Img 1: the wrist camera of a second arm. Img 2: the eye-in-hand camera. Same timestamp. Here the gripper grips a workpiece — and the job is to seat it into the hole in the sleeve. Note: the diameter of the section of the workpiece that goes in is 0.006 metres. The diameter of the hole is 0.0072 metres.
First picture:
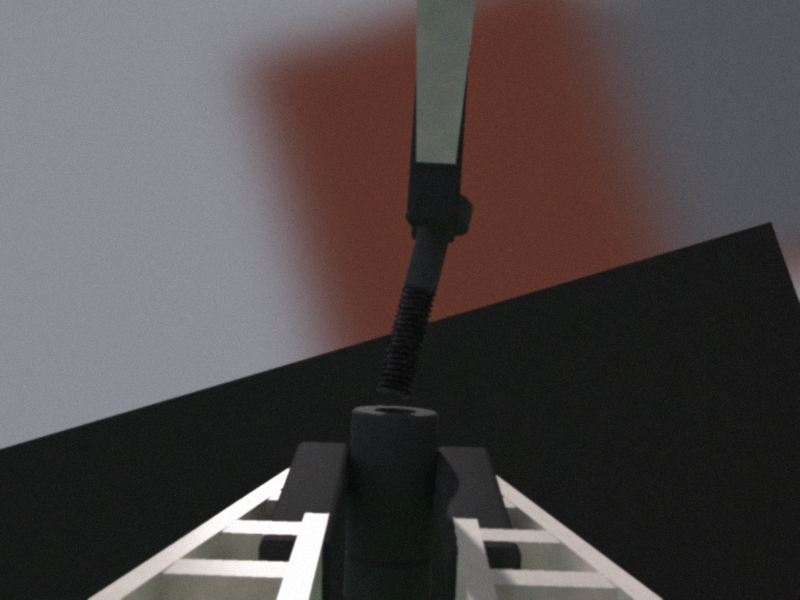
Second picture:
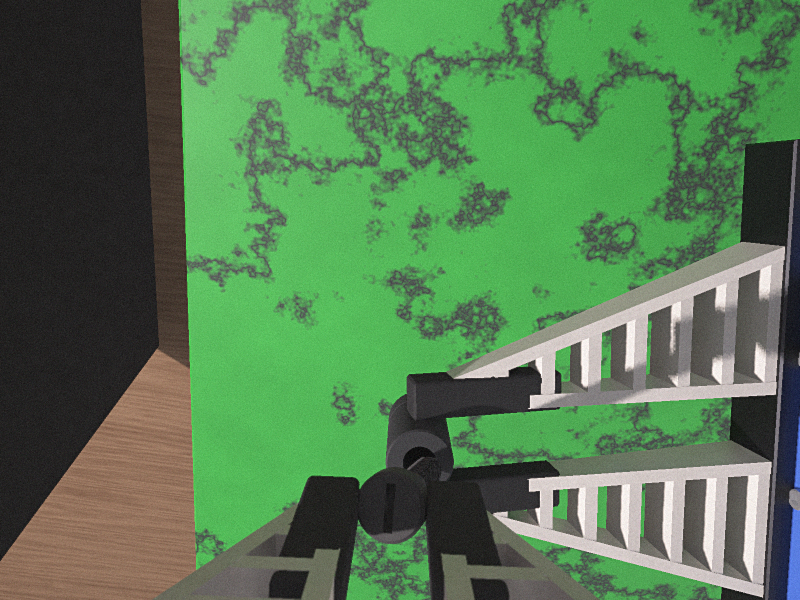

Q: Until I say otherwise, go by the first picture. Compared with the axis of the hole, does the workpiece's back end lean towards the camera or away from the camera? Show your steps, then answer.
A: If it were straight, the workpiece would be seen about 85° from end-on
It's seen about 96° from end-on
Its back end leans 96 - 85 = 11° away from the camera, so its tip points towards the camera
Answer: Away

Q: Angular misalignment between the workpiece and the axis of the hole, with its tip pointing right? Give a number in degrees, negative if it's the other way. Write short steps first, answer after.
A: Tip at x=392, y=394
20 mm back along its center line: x=421, y=281
If it were straight, that would be at x=398, y=274
The difference has a component of 23.9 px right
At about 5.9 px/mm, that's 23.9 / 5.9 = 4.1 mm
Its back end leans asin(4.1 / 20) = 12° that way, so its tip points left
Answer: -12

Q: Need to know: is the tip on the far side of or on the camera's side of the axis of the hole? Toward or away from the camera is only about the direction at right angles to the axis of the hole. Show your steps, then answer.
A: The first picture: tip at x=392, y=394, hole at x=395, y=410
The second picture: tip at x=428, y=470, hole at x=419, y=462
Let g be the gap along the axis, d the offset away from the first picture's camera, and s the offset to the right in the first picture
s ≈ -0.6 mm
In the first picture it looks 2.6 mm out along the axis: 0.99 g + 0.12 d = 2.6
In the second picture it looks 1.6 mm across the axis (right is positive): -1.0 d + 0.04 s = 1.6
Solving: g = 2.8 mm, d = -1.6 mm
Answer: Camera's side
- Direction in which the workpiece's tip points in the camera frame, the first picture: [-0.25, 0.94, -0.24]
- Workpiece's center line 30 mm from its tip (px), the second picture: x=397, y=500
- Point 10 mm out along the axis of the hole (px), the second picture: x=420, y=481
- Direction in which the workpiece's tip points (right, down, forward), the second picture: [0.21, 0.07, 0.97]
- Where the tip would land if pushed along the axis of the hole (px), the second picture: x=427, y=465
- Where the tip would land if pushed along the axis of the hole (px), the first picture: x=391, y=411
